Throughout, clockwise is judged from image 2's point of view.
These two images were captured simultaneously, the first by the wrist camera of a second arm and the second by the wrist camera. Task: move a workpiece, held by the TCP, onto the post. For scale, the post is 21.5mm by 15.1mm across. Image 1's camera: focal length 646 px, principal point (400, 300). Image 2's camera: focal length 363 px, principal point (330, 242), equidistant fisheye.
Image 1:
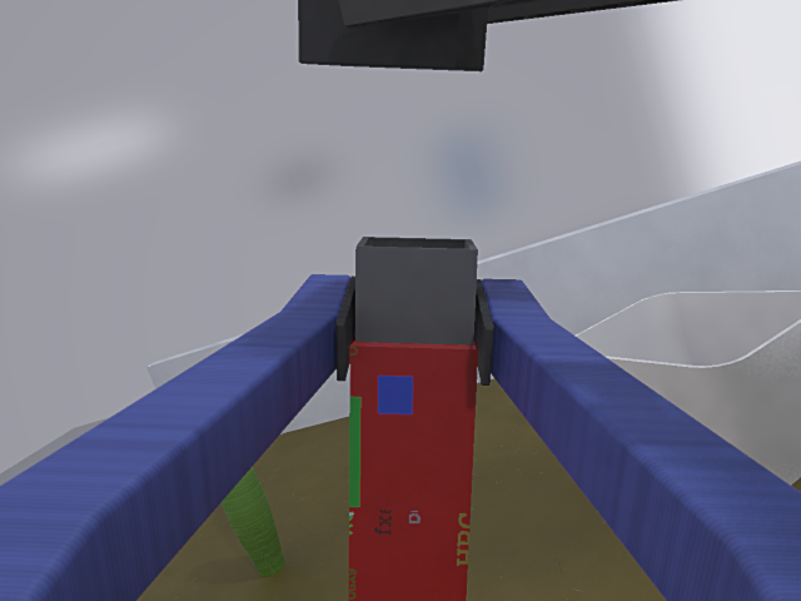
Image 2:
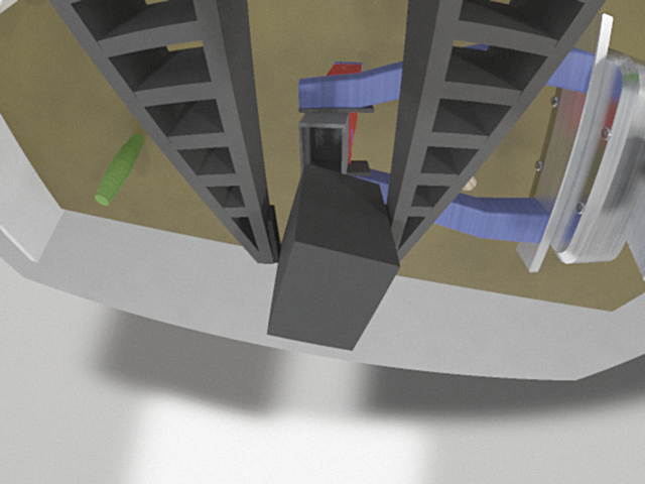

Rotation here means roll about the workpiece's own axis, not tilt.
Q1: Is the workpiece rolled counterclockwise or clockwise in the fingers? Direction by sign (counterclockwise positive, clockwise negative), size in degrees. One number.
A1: -17

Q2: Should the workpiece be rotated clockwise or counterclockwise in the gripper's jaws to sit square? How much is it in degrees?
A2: 17° counterclockwise

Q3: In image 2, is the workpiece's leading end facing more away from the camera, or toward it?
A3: Away
